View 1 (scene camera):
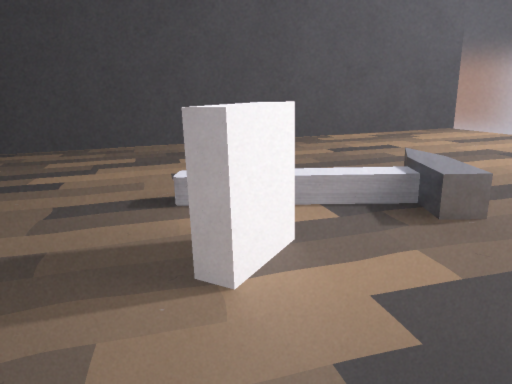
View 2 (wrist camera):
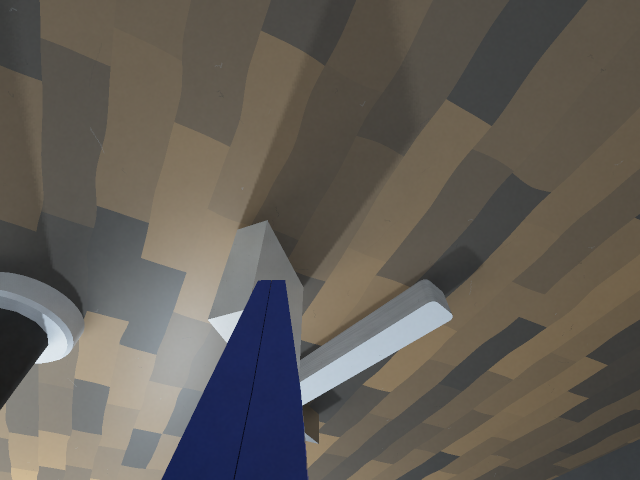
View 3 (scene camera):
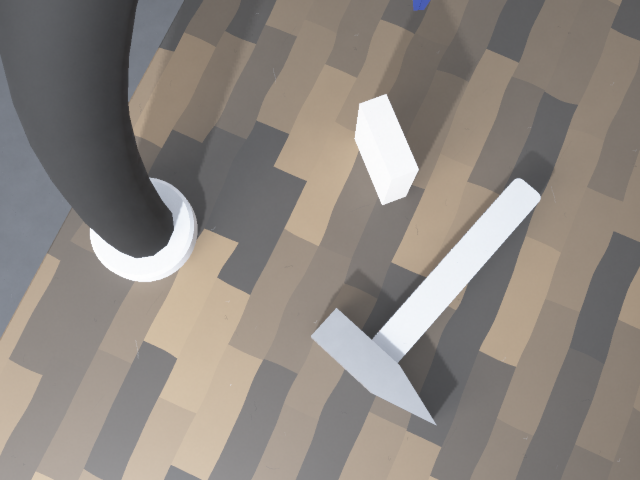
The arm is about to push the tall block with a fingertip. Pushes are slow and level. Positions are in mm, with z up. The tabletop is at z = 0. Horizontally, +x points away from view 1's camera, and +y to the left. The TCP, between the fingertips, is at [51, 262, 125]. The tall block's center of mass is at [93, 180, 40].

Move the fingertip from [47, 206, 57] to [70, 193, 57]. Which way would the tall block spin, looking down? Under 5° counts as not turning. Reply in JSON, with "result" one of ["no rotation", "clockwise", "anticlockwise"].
{"result": "no rotation"}
